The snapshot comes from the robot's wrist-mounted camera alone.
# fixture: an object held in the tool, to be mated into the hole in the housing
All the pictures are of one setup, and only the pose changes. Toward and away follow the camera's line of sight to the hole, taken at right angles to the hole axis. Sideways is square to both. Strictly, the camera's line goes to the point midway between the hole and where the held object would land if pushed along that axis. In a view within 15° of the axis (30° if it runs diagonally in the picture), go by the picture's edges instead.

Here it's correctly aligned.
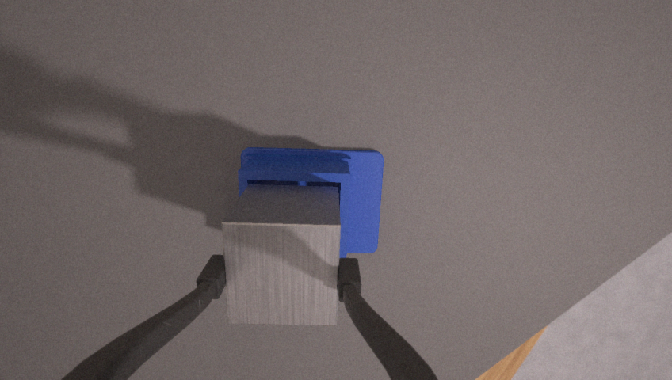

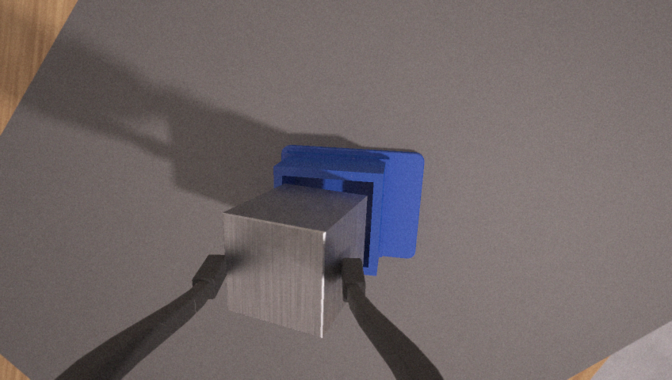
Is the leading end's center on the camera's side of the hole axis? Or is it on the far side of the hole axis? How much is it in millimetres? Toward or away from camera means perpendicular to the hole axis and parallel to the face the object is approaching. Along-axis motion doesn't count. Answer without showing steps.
Far side, 2 mm

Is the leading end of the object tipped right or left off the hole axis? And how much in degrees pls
Right, 12°

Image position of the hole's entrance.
(325, 222)

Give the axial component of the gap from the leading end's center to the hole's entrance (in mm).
7 mm

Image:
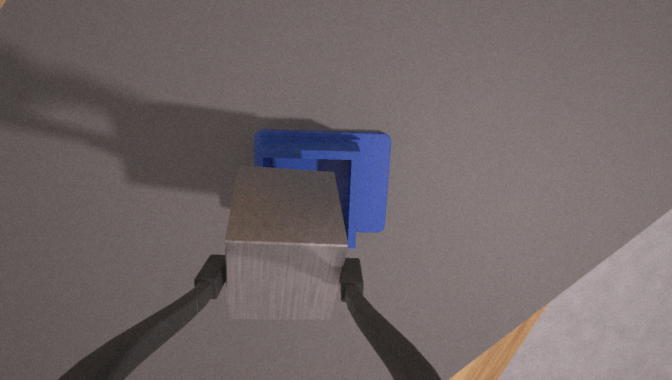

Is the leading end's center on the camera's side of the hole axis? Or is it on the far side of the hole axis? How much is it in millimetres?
Camera's side, 1 mm

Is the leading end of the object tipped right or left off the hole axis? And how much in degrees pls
Left, 10°

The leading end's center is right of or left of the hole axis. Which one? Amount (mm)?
Left, 12 mm

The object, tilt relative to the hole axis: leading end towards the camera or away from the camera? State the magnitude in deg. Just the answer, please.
Towards, 16°

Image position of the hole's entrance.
(306, 200)

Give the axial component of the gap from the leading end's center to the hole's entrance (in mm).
21 mm

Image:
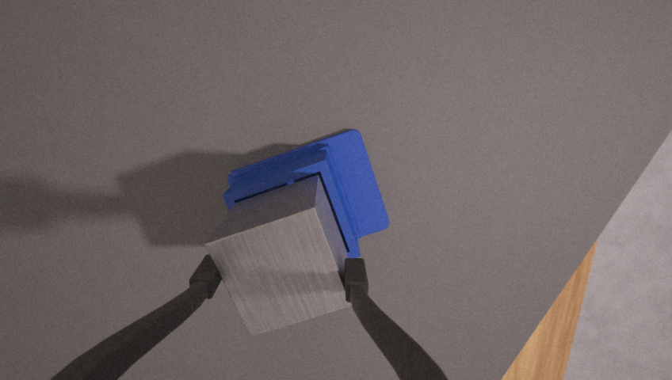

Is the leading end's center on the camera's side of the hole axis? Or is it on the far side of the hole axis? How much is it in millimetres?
Camera's side, 1 mm

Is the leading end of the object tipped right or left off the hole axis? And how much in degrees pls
0°

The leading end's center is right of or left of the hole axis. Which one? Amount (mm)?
0 mm

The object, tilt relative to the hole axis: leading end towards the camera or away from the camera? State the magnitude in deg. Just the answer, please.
Away, 1°

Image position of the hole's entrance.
(293, 226)

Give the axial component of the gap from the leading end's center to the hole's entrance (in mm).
3 mm

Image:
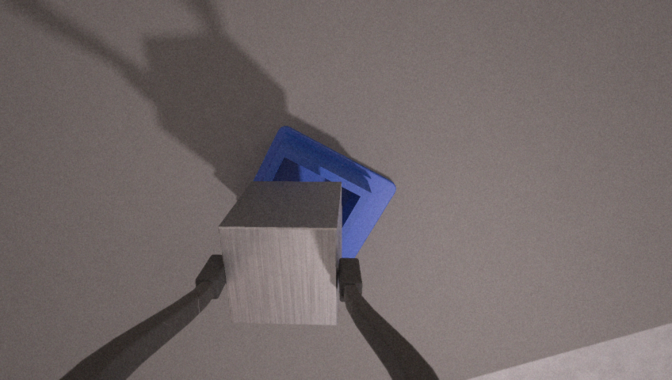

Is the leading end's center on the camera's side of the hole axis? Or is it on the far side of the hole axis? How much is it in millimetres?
Camera's side, 2 mm

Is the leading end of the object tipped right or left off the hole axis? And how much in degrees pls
Right, 3°

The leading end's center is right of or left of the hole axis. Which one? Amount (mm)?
Left, 2 mm

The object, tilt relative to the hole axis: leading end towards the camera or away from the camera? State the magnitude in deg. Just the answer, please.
Towards, 5°

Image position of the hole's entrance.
(303, 212)

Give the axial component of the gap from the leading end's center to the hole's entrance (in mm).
21 mm

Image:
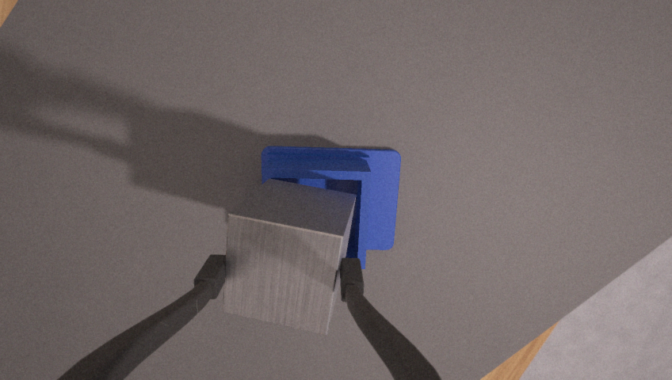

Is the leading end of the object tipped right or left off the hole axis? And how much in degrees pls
Right, 9°

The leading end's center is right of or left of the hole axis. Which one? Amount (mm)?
Left, 5 mm

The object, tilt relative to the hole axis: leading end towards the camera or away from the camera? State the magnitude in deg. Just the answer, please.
Towards, 1°

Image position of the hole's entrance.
(315, 221)

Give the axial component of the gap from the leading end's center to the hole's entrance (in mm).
10 mm

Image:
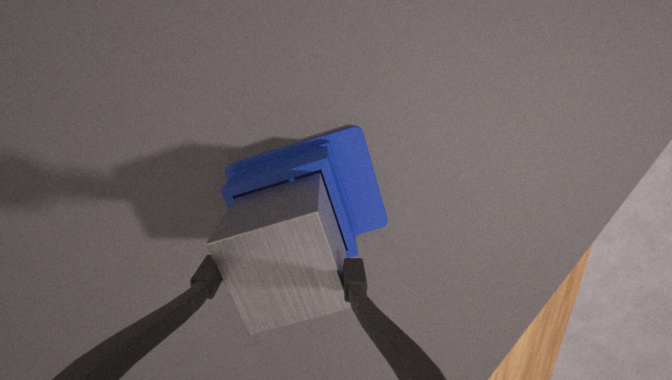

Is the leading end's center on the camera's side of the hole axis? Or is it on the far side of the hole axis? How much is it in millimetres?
0 mm

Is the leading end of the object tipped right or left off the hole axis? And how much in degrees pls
0°

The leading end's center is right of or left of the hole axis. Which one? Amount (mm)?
0 mm

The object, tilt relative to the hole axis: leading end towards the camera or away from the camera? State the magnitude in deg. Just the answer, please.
0°

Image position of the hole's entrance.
(291, 224)

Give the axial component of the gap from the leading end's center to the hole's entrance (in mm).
1 mm

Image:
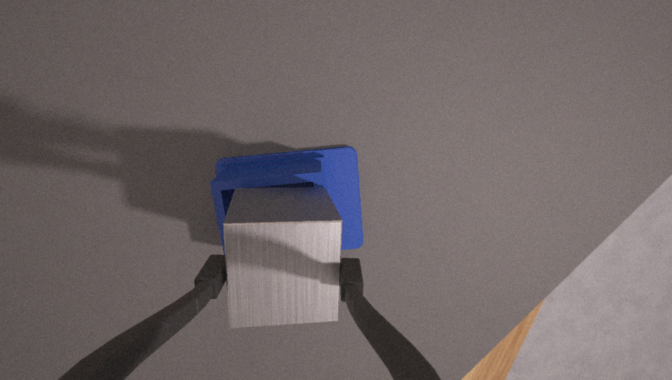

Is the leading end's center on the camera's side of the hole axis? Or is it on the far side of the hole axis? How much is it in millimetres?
Camera's side, 3 mm

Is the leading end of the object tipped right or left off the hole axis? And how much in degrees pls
Left, 6°

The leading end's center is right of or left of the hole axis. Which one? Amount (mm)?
Right, 4 mm

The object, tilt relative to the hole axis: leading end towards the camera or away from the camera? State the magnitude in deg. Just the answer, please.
Away, 3°

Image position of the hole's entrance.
(273, 228)

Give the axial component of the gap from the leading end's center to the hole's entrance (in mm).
4 mm
